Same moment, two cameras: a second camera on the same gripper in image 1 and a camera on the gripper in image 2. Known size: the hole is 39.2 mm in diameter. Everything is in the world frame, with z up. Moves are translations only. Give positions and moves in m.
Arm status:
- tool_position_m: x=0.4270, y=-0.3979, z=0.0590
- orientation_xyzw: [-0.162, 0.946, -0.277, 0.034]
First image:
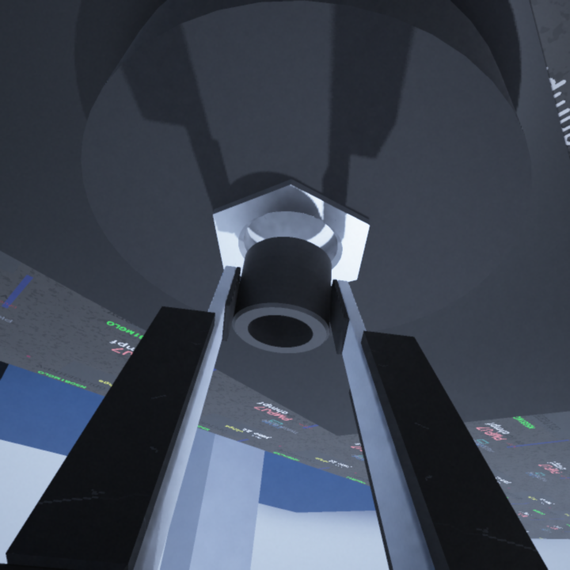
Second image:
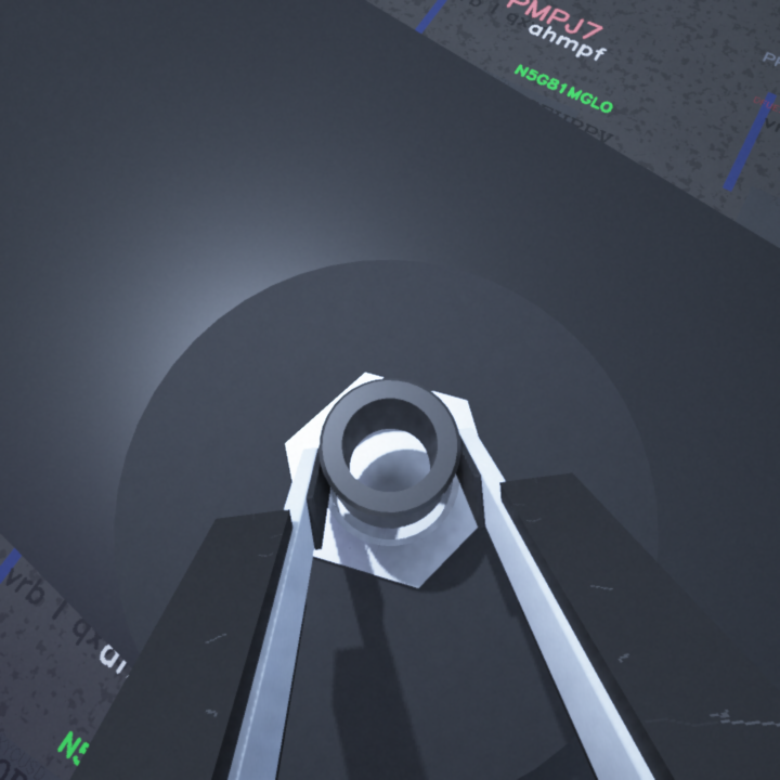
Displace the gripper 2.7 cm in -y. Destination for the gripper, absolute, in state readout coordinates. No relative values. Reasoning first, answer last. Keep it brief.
Now at x=0.4270, y=-0.3979, z=0.0590
Move by x=0.0000, y=-0.0270, z=0.0000
x: 0.4270 + 0.0000 = 0.4270
y: -0.3979 - 0.0270 = -0.4249
z: 0.0590 + 0.0000 = 0.0590
Answer: x=0.4270, y=-0.4249, z=0.0590
